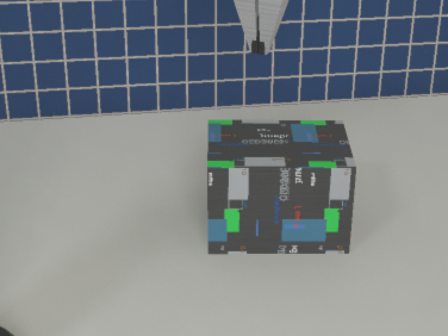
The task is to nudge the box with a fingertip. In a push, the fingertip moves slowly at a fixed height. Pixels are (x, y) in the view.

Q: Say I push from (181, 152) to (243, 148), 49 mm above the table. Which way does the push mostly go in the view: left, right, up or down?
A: right

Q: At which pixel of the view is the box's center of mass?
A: (277, 185)

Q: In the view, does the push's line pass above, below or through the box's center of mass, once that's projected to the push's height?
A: Above it

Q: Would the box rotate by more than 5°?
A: Yes.
